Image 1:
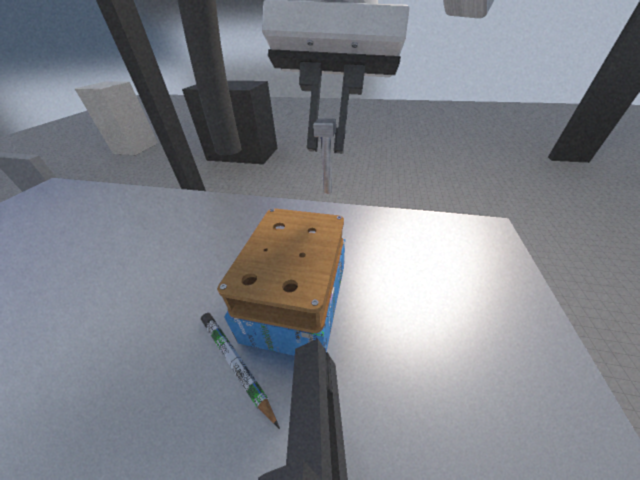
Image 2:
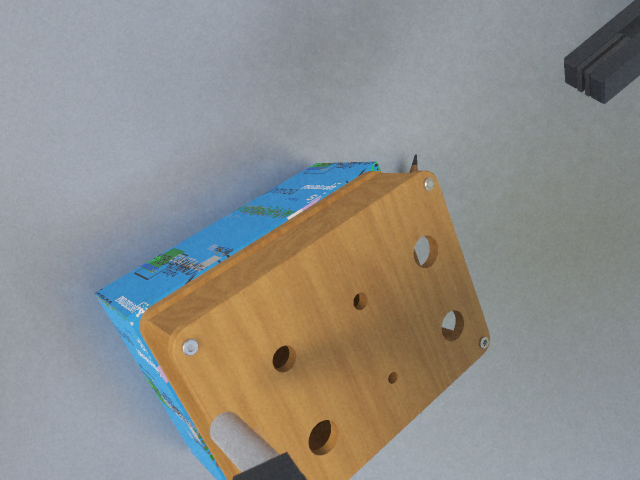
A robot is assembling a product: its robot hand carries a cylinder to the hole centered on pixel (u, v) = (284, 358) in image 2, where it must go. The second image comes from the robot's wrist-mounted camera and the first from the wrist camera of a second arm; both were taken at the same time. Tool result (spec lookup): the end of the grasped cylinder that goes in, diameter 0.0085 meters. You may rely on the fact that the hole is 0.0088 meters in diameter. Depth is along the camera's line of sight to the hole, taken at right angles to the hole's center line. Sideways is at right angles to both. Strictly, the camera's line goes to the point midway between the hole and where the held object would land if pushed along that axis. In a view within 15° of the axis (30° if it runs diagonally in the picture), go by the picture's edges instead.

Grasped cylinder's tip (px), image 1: [327, 192]
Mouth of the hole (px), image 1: [312, 230]
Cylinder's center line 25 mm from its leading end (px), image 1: [326, 167]
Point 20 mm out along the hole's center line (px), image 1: [310, 213]
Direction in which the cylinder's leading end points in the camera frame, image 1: [0.04, 0.78, 0.63]
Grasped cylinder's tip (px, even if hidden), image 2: [224, 426]
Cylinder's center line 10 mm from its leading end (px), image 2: [241, 443]
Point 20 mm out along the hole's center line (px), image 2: [318, 376]
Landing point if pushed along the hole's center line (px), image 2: [189, 395]
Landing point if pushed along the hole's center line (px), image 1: [328, 213]
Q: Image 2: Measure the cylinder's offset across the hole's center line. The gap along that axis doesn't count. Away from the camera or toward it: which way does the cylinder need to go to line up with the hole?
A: away
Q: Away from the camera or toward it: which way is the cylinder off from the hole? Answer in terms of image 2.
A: toward
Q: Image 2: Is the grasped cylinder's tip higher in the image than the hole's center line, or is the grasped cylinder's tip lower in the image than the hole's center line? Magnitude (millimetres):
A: 24.6 mm lower
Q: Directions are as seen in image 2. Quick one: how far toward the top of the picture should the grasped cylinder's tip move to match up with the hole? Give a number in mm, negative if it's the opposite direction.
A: 24.6
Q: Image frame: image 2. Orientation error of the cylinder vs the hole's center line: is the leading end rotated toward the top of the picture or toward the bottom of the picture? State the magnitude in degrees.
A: 2° up
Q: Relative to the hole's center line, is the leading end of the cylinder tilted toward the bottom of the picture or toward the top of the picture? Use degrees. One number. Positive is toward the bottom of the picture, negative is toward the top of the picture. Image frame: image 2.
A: -2
